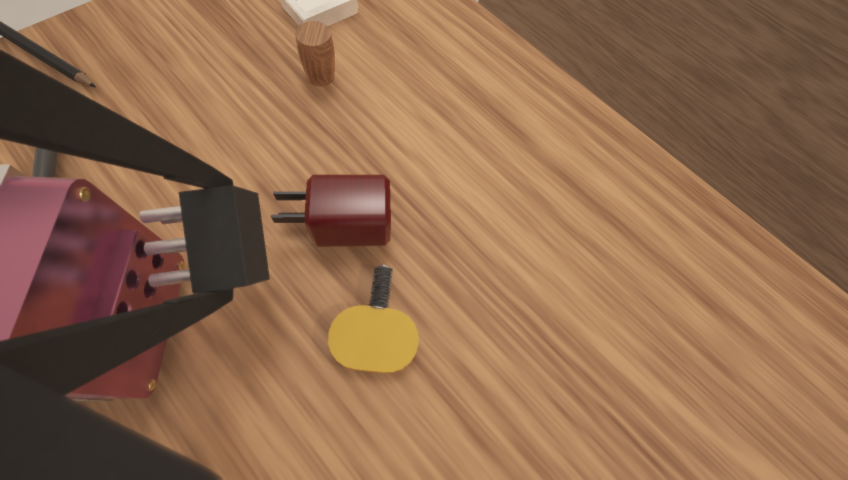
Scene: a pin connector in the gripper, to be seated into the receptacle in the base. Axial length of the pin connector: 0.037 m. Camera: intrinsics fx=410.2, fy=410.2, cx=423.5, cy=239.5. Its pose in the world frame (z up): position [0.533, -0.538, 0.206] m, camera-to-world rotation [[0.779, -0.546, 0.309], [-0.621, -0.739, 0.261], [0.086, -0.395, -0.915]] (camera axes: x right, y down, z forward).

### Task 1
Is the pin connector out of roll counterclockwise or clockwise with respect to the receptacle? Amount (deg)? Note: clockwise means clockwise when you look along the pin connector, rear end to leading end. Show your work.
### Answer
Across its leading end, its midline runs from (152, 213) to (162, 283)
Matched to the receptacle, that would run from (161, 217) to (153, 281)
So it's rolled about 23° counterclockwise
Answer: counterclockwise, 23 degrees
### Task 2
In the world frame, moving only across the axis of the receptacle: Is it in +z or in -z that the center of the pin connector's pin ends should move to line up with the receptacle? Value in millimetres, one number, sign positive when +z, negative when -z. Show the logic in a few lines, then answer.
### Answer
Move down in the image ≈ 13.9 mm, along [-0.59, -0.74, -0.32]
Move away from the camera ≈ -0.9 mm, along [0.20, 0.25, -0.95]
z: 13.9 × -0.32 + -0.9 × -0.95 = -3.6 mm
Answer: -3.6
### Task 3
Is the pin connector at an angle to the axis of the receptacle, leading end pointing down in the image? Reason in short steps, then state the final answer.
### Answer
Leading end at (157, 248)
30 mm back along its center line: (235, 238)
If it were straight, that would be at (237, 250)
The difference has a component of 12.4 px up in the image
At about 2.54 px/mm, that's 12.4 / 2.54 = 4.9 mm
Its rear end leans asin(4.9 / 30) = 9° that way, so its leading end points down in the image
Answer: yes
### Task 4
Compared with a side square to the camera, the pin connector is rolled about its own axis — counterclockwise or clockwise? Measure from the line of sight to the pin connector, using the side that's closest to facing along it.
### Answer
clockwise
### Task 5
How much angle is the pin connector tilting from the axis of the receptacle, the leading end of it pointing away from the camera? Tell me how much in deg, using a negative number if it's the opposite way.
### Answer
3
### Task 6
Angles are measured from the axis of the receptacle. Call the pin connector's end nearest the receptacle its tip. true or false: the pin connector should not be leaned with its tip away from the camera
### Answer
true
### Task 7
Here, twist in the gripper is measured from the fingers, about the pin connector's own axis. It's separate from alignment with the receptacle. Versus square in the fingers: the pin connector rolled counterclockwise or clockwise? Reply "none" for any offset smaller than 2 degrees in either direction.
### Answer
none
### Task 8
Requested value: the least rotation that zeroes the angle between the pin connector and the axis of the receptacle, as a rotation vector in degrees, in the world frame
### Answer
[4, 4, -8]
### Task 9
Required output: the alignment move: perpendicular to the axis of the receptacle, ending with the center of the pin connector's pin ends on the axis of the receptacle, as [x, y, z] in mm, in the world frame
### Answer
[-8.4, -10.5, -3.6]
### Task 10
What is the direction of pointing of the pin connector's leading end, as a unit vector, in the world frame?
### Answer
[-0.86, 0.51, -0.10]
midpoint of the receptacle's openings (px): (142, 284)
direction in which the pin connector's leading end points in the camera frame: [-0.99, 0.13, -0.04]
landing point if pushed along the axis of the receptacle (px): (146, 248)
